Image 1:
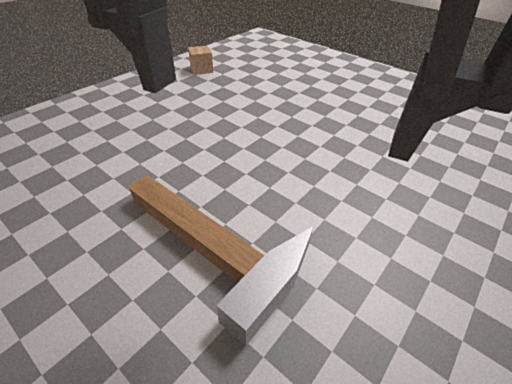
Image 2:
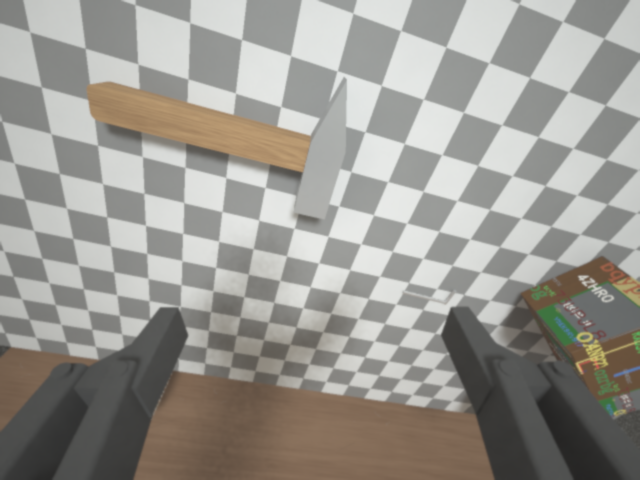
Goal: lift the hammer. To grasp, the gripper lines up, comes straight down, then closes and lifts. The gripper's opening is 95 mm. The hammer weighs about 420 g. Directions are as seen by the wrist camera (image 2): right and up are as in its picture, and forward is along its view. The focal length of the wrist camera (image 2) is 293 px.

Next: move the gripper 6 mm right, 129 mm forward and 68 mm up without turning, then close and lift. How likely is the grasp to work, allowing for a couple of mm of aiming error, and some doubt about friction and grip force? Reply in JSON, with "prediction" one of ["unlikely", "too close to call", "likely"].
{"prediction": "likely"}

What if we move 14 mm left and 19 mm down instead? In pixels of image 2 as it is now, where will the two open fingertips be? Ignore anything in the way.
(146, 376) and (408, 374)

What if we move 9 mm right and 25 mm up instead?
(207, 253) and (468, 253)
